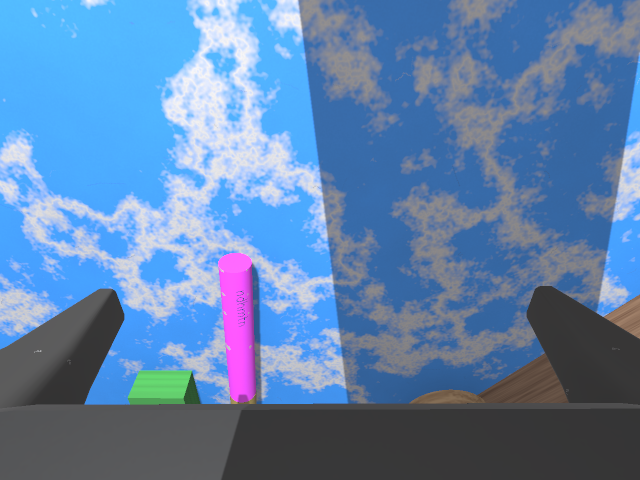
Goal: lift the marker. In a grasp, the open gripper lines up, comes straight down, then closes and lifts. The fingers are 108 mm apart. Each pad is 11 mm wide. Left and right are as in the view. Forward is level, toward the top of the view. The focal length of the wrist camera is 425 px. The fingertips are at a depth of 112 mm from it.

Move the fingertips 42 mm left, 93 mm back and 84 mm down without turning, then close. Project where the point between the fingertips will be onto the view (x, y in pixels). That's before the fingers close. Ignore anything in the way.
(246, 322)

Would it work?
Yes
